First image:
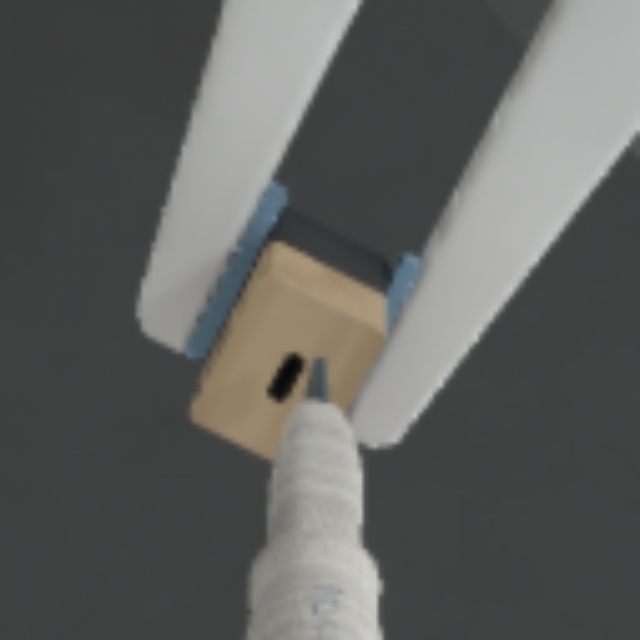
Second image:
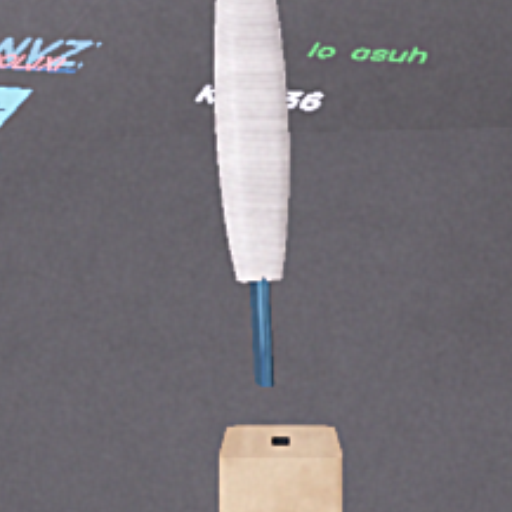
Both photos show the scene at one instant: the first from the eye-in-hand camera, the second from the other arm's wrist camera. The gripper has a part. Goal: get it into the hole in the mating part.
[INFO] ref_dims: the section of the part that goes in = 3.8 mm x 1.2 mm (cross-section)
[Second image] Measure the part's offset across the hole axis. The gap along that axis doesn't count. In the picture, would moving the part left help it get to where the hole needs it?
No

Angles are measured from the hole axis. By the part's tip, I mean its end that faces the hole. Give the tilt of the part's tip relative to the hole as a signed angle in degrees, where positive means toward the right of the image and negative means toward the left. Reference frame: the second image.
+3°

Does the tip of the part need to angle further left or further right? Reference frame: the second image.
Further left

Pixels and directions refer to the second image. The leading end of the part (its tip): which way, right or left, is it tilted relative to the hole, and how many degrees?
Right, 3°

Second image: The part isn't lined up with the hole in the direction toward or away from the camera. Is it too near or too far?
Too near

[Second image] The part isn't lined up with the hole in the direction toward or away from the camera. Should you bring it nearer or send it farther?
Farther
